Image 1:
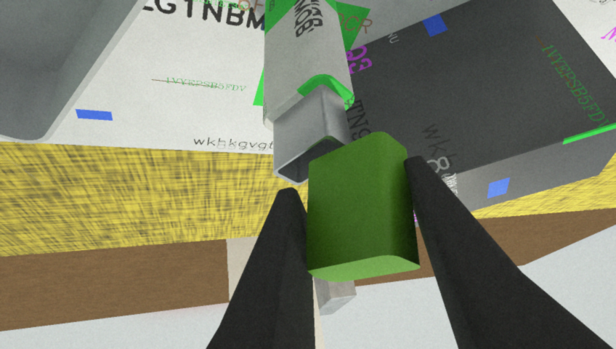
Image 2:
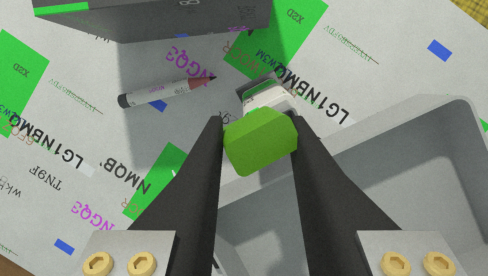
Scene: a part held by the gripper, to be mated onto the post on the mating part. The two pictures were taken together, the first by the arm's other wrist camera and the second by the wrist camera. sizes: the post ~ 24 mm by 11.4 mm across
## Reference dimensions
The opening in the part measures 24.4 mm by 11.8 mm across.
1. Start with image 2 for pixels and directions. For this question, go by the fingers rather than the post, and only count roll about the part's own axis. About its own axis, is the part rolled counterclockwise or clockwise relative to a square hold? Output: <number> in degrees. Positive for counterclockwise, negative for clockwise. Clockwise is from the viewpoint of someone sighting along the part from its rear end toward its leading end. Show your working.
Across its leading end, its midline runs from (225, 143) to (274, 116)
Square in the fingers, that would run from (221, 131) to (277, 129)
So it's rolled about 27° counterclockwise
Answer: 27
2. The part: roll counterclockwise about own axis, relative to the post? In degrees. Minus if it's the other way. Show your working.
Across its leading end, its midline runs from (225, 143) to (274, 116)
Matched to the post, that would run from (225, 144) to (274, 116)
So it's rolled about 1° clockwise
Answer: -1
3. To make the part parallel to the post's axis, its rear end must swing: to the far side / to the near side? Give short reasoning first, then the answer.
If it were straight, the part would be seen about 16° from end-on
It's seen about 14° from end-on
Its rear end leans 16 - 14 = 2° to the near side, so its leading end points to the far side
Answer: Far side
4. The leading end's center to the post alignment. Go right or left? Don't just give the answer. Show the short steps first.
Leading end at (250, 130), post at (276, 127)
Gap along the axis ≈ 2.3 mm
Pushed straight on, it lands at (249, 128)
Its miss has a component of 26.2 px left
Scale that way ≈ 2.05 px/mm
Offset = 26.2 / 2.05 = 12.8 mm
Answer: Right
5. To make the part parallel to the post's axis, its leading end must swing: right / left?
Right
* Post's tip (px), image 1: (311, 162)
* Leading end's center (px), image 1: (355, 157)
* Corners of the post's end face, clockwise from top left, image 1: (270, 173), (328, 133), (354, 151), (297, 186)
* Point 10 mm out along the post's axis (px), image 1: (314, 190)
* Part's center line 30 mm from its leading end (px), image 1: (359, 261)
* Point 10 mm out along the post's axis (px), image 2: (279, 133)
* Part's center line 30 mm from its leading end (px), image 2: (262, 144)
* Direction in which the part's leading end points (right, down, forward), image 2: [-0.15, -0.20, 0.97]
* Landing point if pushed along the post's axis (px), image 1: (354, 151)
